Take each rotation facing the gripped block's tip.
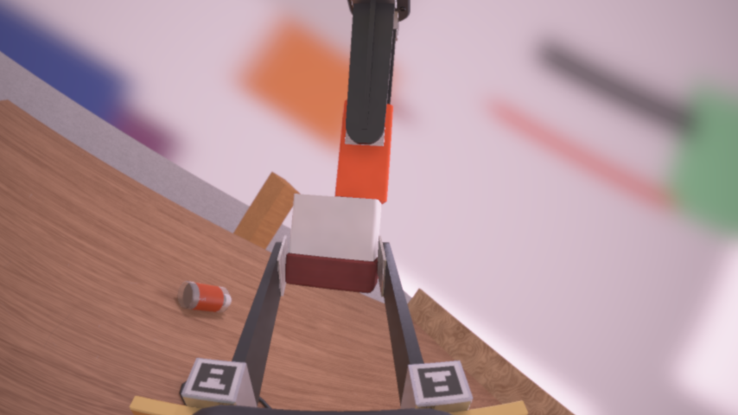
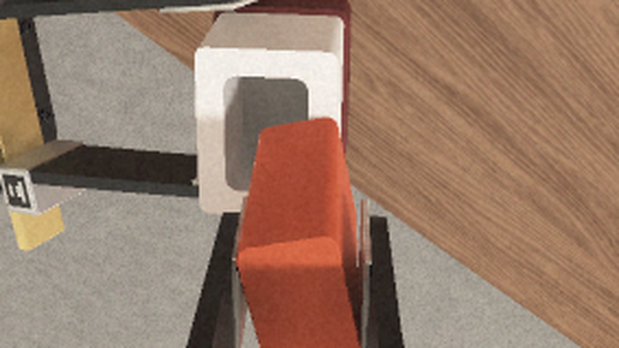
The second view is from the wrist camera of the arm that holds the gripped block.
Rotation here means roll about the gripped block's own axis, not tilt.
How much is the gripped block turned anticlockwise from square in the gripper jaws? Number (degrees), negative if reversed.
-12
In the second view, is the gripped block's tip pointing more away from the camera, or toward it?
away
